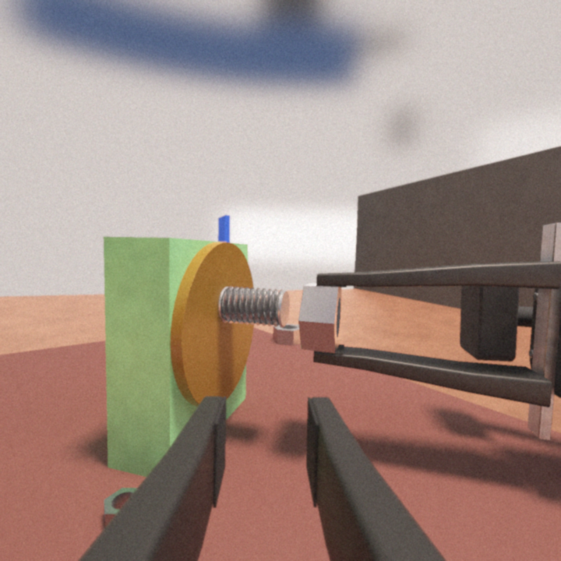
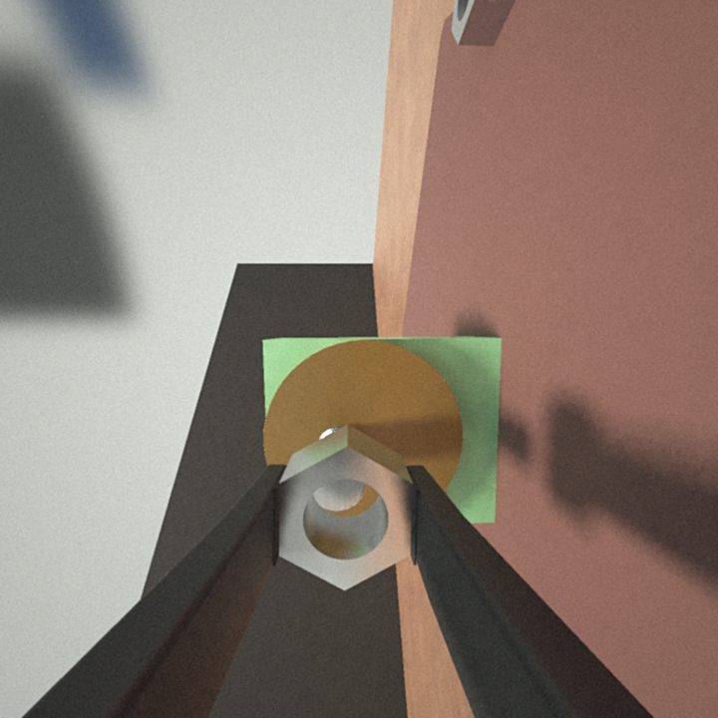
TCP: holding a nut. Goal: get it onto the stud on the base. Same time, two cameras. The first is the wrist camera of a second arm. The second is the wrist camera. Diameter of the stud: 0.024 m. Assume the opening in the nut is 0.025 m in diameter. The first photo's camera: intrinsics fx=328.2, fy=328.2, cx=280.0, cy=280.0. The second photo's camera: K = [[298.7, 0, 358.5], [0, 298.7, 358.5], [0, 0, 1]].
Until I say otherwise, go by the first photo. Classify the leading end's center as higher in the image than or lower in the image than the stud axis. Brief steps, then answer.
Leading end at (305, 314), stud at (285, 308)
Gap along the axis ≈ 11.7 mm
Pushed straight on, it lands at (287, 313)
Its miss has a component of 4.6 px toward the bottom of the picture
Scale that way ≈ 1.6 px/mm
Offset = 4.6 / 1.6 = 2.9 mm
Answer: Lower
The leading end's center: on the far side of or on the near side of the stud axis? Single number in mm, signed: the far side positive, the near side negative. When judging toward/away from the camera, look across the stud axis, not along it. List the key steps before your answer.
The first photo: leading end at (305, 314), stud at (285, 308)
The second photo: leading end at (346, 484), stud at (336, 485)
Let g be the gap along the axis, d the offset away from the first photo's camera, and s the offset downward in the first photo
s ≈ 2.9 mm
In the first photo it looks 13.2 mm out along the axis: 0.97 g + 0.25 d = 13.2
In the second photo it looks -0.5 mm out along the axis: 0.47 g - 0.88 d + 0.08 s = -0.5
Solving: g = 11.8 mm, d = 7.1 mm
Answer: +7.1
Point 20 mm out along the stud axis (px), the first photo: (317, 311)
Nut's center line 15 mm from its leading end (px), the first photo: (329, 316)
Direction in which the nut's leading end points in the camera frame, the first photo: [-0.96, -0.05, 0.27]
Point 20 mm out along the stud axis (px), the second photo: (334, 515)
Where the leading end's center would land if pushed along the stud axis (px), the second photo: (346, 469)
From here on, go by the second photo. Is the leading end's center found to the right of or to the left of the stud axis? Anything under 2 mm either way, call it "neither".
Right
